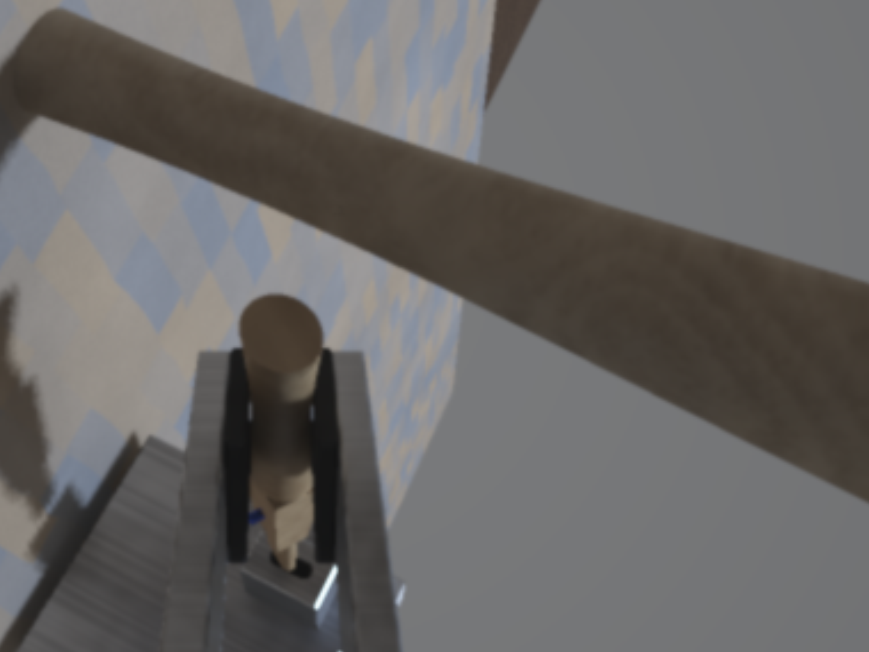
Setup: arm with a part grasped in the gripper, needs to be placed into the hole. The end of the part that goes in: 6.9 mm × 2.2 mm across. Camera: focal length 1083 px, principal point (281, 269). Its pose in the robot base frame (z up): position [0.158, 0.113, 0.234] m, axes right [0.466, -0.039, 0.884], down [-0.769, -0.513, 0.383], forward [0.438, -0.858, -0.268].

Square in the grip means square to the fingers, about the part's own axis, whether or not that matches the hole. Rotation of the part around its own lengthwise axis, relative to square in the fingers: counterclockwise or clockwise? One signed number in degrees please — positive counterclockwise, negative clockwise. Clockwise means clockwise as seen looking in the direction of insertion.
29

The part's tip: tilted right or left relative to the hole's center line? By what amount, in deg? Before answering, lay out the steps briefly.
Tip at (281, 554)
50 mm back along its center line: (281, 404)
If it were straight, that would be at (264, 433)
The difference has a component of 19.6 px right
At about 8.29 px/mm, that's 19.6 / 8.29 = 2.4 mm
Its tail end leans asin(2.4 / 50) = 3° that way, so its tip points left
Answer: 3° left

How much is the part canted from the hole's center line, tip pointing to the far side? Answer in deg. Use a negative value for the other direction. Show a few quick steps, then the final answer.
If it were straight, the part would be seen about 16° from end-on
It's seen about 21° from end-on
Its tail end leans 21 - 16 = 5° to the far side, so its tip points to the near side
Answer: -5

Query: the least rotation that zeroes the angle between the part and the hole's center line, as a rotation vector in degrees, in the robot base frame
[0, 0, 5]

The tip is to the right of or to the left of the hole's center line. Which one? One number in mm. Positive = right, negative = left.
-1.4

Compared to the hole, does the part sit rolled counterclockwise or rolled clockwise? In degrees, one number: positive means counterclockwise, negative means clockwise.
-33

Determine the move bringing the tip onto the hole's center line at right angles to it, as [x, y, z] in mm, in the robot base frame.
[-0.1, 0.0, 1.7]

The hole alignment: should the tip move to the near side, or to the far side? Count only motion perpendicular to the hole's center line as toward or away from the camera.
near side

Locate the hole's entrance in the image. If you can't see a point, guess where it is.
(291, 563)

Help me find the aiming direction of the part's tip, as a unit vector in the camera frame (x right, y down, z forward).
[0.00, 0.58, 0.82]

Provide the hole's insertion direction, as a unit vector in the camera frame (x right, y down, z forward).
[0.04, 0.51, 0.86]

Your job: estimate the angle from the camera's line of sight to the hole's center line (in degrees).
16

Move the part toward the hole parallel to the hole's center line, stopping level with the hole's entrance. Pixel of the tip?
(281, 558)

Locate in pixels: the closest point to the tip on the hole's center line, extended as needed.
(290, 559)
